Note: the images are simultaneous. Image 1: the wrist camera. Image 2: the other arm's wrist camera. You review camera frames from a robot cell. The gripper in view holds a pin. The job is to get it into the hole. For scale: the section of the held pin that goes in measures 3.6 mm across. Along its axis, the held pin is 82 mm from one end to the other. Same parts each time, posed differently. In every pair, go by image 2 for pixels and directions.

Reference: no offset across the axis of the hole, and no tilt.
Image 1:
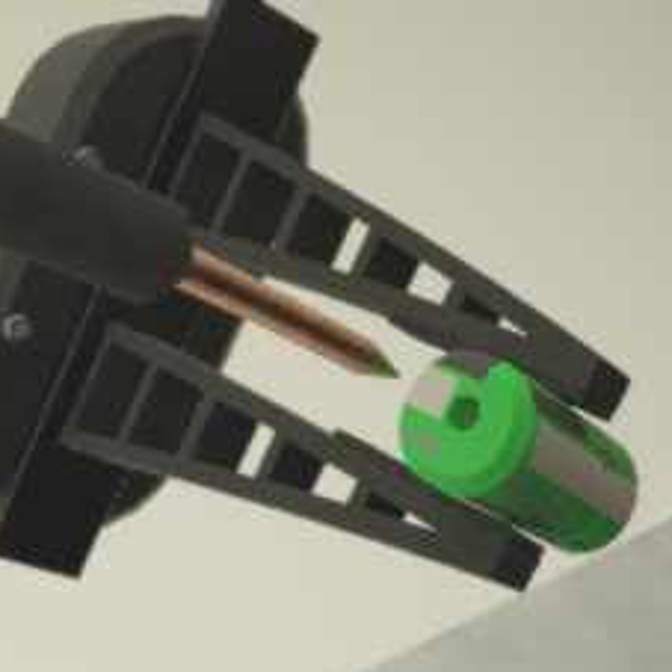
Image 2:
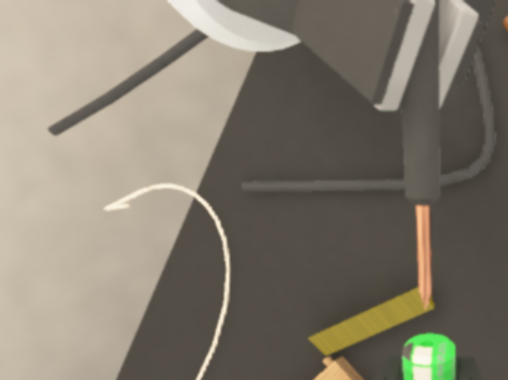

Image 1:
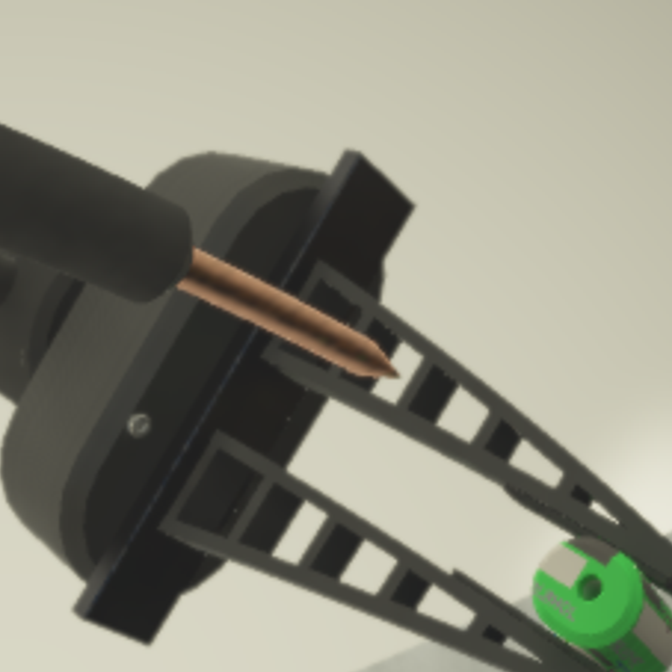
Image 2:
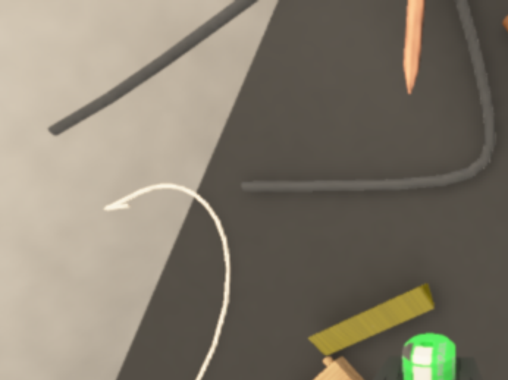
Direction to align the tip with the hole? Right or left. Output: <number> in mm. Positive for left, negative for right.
-2.5
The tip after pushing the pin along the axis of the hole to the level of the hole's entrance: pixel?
[418, 341]

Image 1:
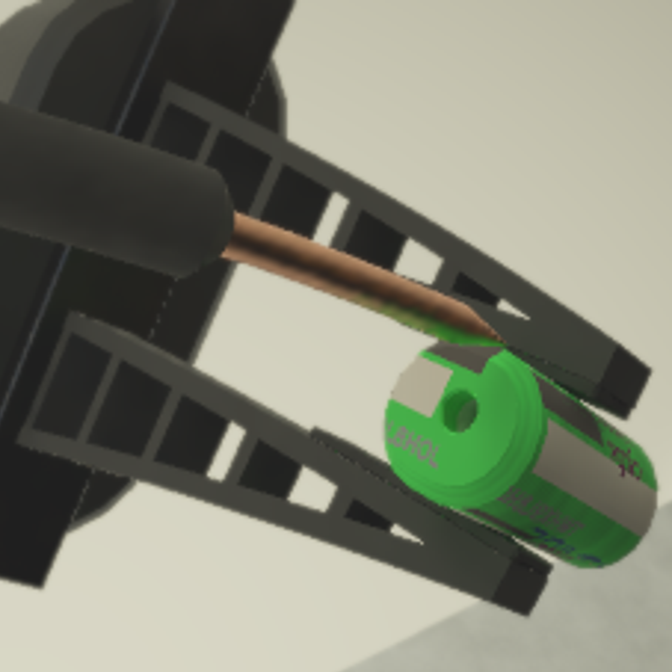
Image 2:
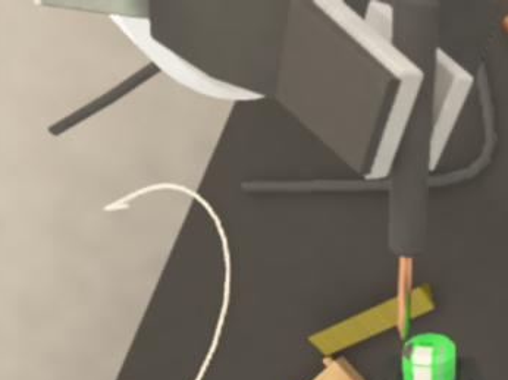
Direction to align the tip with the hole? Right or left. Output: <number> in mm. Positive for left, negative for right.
-7.0
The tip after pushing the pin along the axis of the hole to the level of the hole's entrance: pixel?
[403, 340]

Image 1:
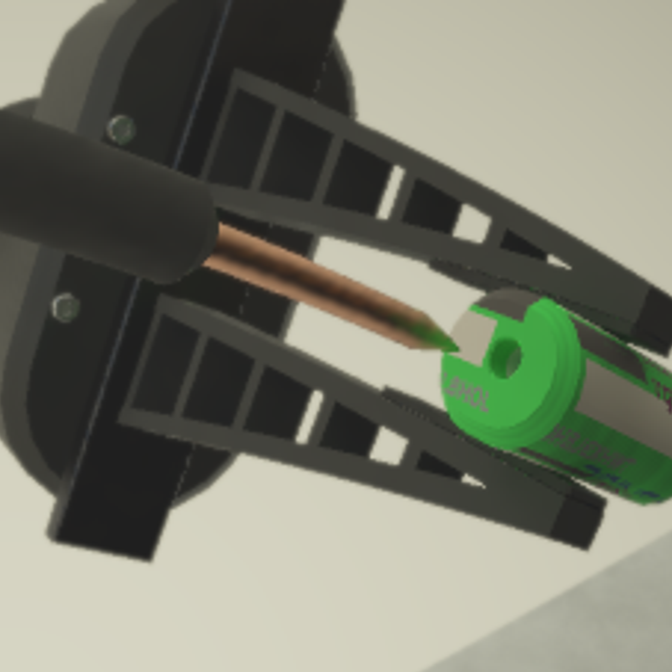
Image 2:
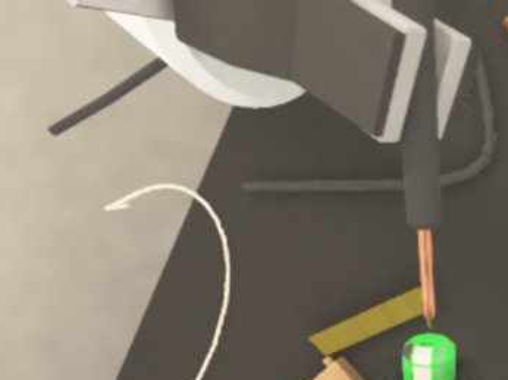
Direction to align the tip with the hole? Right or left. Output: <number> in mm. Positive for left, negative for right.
1.0
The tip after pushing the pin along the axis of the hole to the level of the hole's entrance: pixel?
[430, 344]

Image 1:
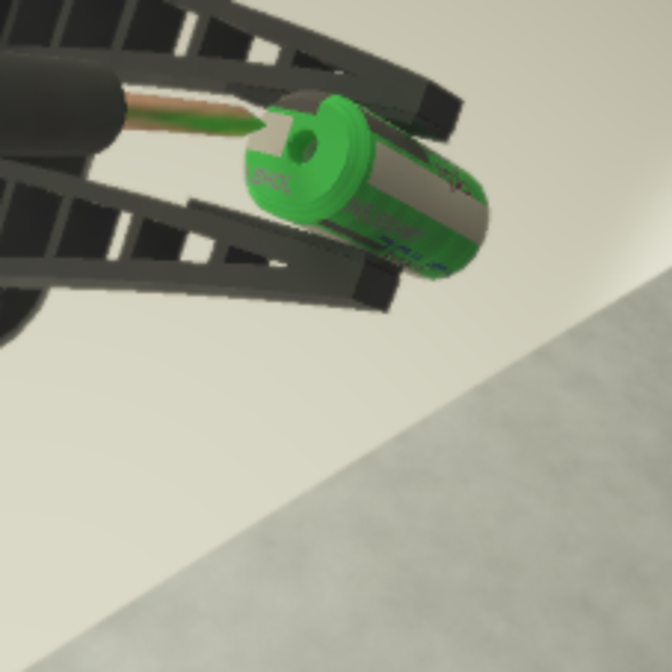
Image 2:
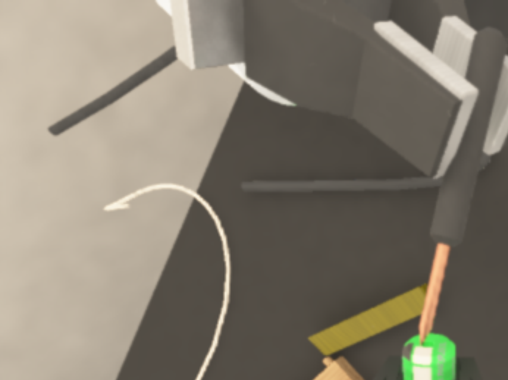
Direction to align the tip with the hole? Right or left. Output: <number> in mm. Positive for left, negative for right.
-1.6
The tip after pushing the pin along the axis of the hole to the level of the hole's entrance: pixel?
[421, 350]
